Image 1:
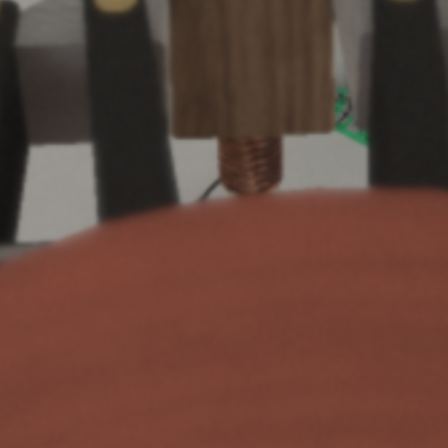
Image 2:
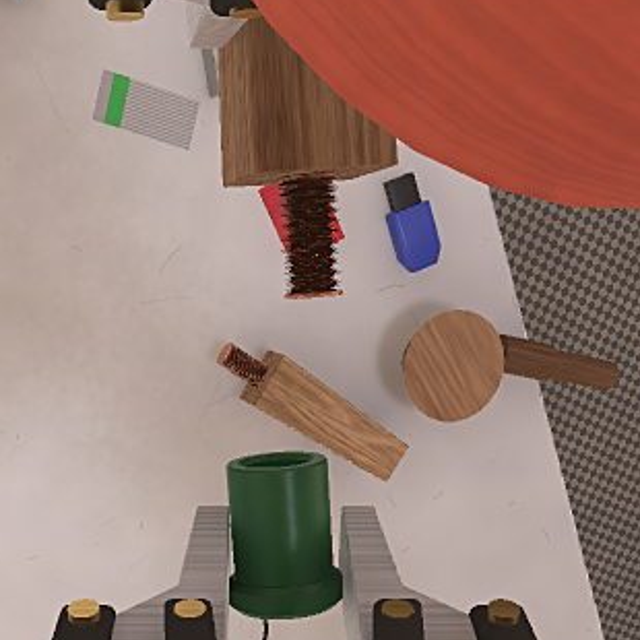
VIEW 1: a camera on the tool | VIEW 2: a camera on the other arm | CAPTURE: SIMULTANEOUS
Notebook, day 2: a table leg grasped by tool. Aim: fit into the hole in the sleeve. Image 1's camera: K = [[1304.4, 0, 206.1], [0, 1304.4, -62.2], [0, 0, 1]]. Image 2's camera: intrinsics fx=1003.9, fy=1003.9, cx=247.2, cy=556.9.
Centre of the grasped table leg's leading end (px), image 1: [250, 177]
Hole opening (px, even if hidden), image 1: [200, 302]
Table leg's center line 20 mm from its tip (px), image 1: [248, 75]
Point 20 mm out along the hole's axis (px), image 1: [195, 213]
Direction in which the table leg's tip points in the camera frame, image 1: [0.03, 0.83, 0.55]
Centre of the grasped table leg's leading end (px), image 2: [313, 296]
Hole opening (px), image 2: [276, 460]
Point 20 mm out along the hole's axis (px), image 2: [267, 337]
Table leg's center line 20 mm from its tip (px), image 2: [305, 165]
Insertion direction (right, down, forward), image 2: [0.08, 0.96, 0.27]
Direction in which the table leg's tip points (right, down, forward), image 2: [0.08, 0.96, 0.27]
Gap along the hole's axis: 2.57 cm
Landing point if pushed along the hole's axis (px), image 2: [322, 453]
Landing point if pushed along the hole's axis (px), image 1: [252, 293]

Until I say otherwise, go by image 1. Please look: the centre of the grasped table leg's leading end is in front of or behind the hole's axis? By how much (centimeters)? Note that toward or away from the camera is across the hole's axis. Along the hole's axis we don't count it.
0.16 cm behind

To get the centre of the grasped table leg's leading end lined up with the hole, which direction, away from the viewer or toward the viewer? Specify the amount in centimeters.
0.16 cm toward
